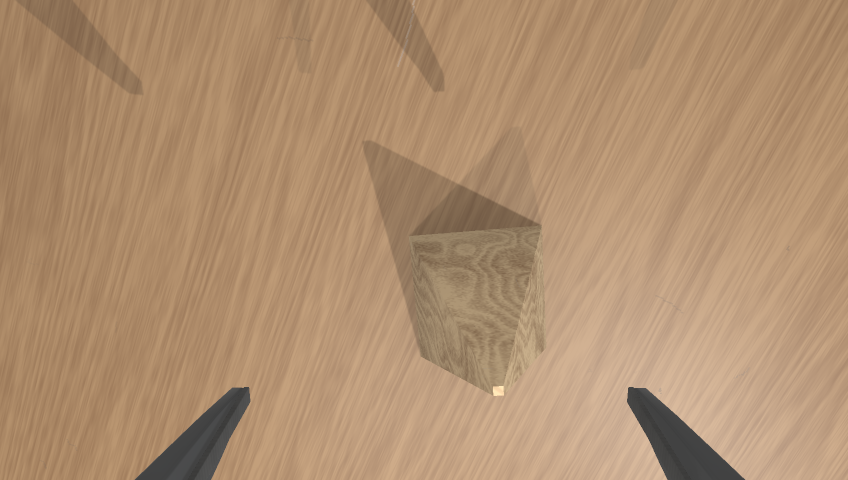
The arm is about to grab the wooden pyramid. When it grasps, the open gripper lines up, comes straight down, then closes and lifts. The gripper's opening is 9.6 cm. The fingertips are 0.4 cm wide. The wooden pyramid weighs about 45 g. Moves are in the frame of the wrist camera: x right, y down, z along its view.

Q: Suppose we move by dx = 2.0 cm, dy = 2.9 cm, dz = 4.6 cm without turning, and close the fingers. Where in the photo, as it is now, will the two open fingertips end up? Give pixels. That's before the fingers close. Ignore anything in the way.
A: [350, 443] and [640, 444]

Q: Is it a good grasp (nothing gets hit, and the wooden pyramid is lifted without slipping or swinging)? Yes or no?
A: No

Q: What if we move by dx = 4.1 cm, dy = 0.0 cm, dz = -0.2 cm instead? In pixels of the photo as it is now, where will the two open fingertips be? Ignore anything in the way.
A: [409, 395] and [792, 395]

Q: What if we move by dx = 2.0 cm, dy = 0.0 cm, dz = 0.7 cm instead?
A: [333, 387] and [696, 387]
